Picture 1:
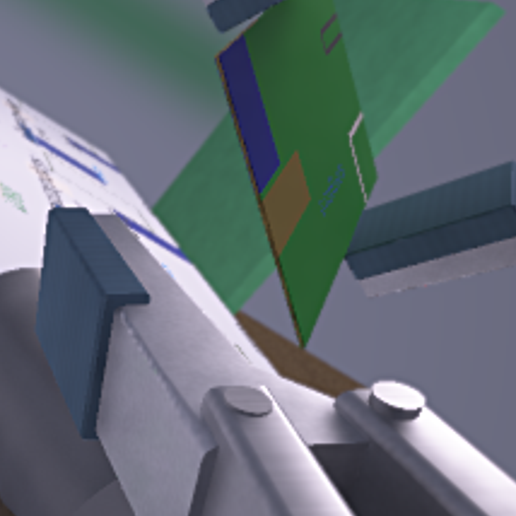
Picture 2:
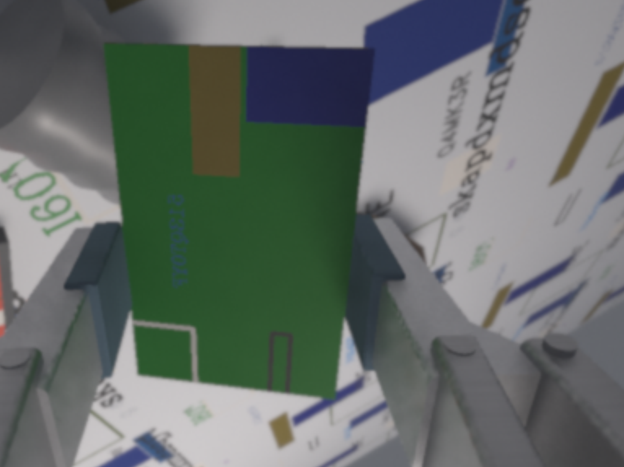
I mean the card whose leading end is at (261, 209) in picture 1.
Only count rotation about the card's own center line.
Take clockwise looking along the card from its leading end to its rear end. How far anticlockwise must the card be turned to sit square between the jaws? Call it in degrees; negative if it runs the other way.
11.2
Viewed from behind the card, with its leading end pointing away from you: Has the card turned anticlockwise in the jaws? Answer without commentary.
Yes
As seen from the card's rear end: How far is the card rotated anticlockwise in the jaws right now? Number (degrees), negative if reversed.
11.2
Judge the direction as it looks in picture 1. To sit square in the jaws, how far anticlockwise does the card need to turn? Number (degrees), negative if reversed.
11.2
